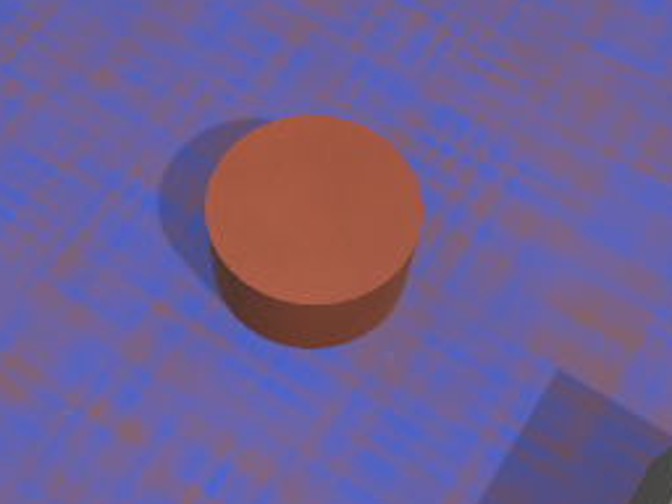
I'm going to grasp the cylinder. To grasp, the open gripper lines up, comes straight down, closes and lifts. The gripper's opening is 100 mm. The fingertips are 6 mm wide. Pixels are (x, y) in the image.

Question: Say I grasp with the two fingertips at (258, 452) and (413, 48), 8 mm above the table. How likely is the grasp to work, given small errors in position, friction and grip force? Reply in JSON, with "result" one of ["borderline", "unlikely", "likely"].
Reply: {"result": "likely"}
